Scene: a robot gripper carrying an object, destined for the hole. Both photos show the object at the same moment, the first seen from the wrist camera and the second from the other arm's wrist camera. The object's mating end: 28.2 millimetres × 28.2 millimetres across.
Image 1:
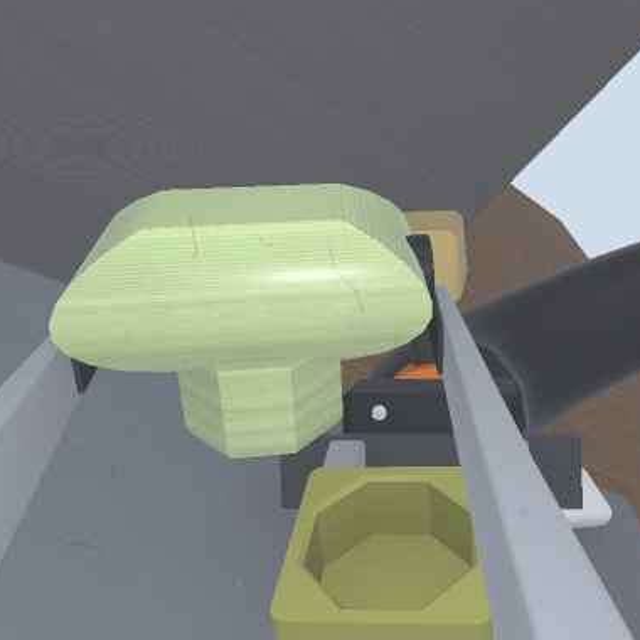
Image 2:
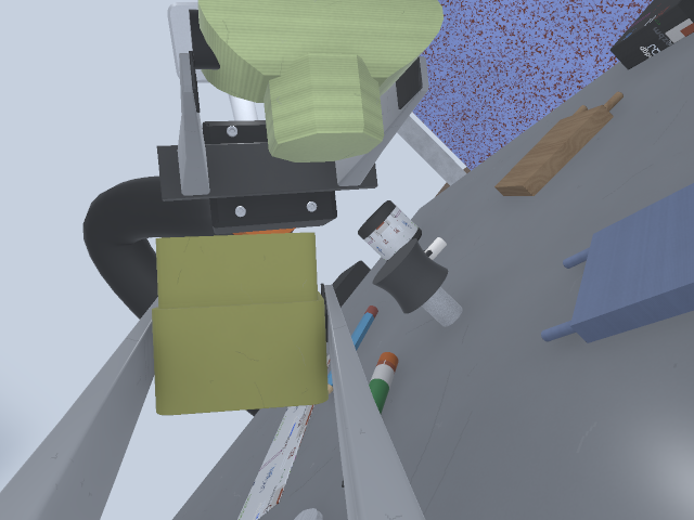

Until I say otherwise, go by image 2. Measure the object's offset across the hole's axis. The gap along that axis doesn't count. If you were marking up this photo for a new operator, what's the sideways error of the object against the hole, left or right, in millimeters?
Right, 22.6 mm
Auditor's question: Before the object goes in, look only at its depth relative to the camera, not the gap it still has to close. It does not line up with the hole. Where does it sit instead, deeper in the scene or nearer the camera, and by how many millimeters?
Nearer the camera, 10.1 mm
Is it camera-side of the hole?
Yes.
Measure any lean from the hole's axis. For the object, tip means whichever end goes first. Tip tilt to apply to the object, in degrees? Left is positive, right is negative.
+3°
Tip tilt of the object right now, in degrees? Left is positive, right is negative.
-3°
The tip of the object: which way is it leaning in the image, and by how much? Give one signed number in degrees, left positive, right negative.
-3°
